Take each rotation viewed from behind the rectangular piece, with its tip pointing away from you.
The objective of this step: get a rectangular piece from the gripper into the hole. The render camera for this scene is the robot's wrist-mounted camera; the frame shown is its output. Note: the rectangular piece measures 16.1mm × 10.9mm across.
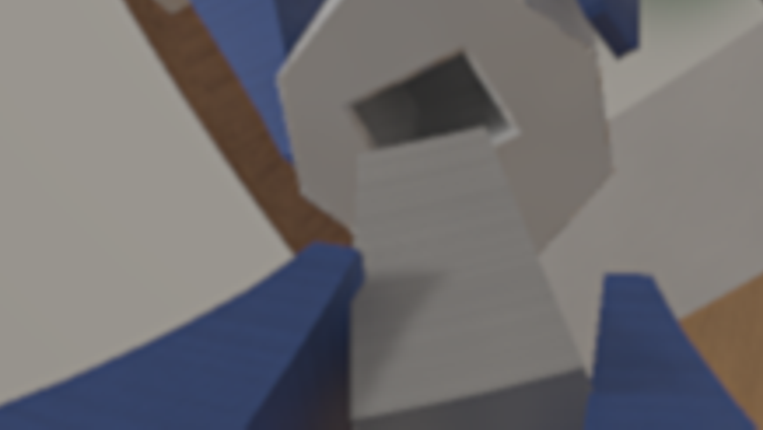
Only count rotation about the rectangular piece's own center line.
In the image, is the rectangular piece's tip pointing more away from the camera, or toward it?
Away
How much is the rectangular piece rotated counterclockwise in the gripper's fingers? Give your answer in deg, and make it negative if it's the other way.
15
